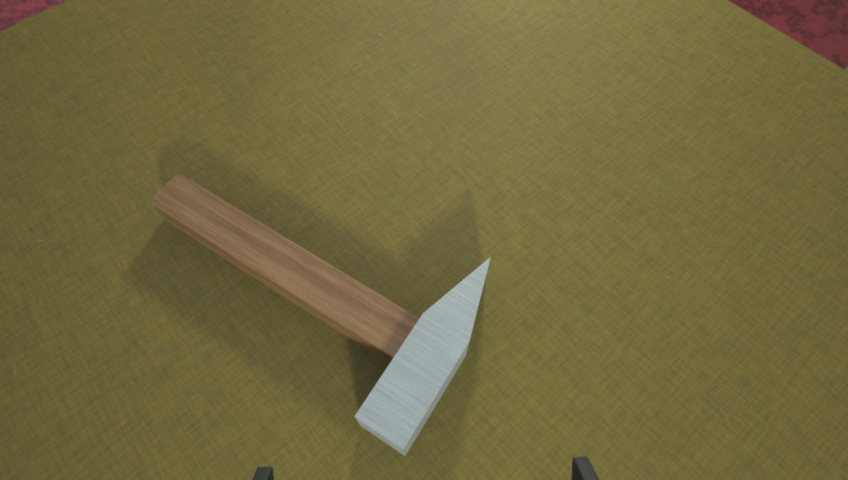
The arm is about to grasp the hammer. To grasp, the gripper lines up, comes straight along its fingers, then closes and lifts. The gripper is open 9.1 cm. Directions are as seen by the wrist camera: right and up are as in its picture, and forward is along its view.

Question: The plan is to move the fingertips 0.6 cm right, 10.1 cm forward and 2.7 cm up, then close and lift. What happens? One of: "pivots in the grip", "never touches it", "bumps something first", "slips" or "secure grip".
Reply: slips
